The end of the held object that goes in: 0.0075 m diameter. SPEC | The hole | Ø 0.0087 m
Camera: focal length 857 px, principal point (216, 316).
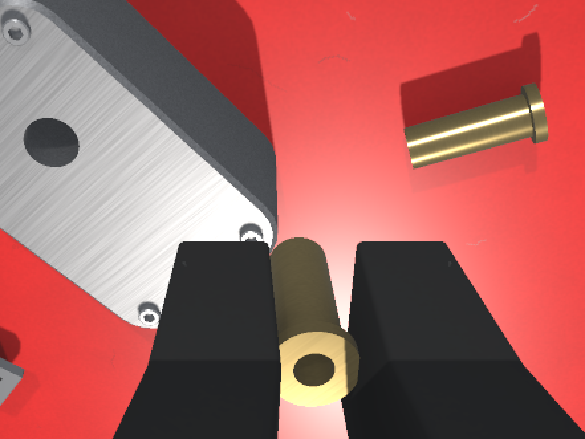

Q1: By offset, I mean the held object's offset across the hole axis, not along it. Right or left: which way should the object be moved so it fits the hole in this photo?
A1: left

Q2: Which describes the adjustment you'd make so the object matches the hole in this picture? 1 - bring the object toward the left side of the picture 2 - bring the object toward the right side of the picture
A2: 1

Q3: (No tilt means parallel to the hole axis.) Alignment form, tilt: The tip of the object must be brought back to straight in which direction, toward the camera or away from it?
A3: The tip must be brought back 7° toward the camera.

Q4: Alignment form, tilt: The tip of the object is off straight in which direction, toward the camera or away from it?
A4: The tip is off straight by 7° away from the camera.
